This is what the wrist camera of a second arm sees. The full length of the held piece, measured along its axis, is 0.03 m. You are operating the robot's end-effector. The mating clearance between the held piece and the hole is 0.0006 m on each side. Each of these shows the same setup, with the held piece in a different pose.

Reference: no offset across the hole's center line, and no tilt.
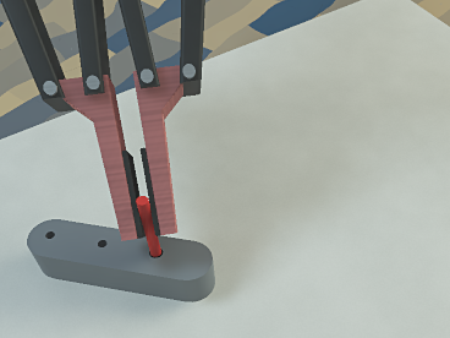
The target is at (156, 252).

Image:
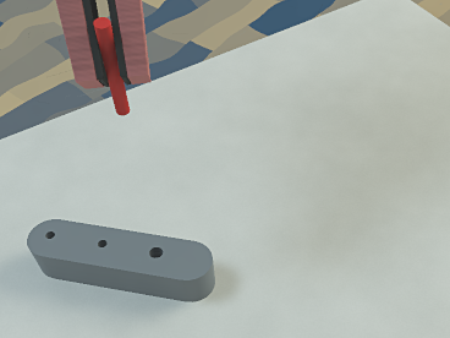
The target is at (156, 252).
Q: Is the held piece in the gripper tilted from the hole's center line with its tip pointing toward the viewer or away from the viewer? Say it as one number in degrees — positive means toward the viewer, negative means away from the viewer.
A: -7
